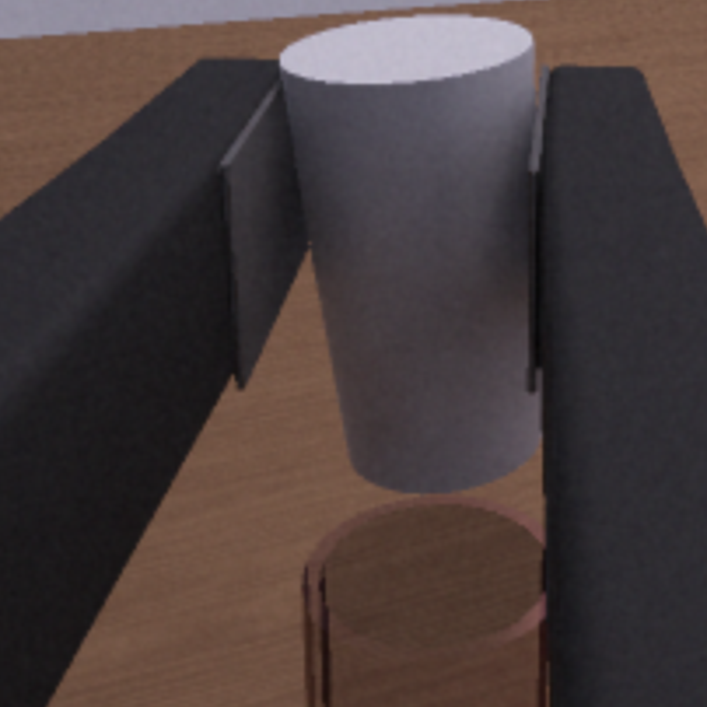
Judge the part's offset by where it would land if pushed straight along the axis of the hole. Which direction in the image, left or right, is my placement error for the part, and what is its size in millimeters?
Right, 1.0 mm
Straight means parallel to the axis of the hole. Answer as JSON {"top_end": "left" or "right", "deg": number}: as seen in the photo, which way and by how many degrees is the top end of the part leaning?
{"top_end": "left", "deg": 5}
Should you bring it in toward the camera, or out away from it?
In toward the camera
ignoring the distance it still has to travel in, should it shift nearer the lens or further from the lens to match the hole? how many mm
nearer the lens, 9.2 mm
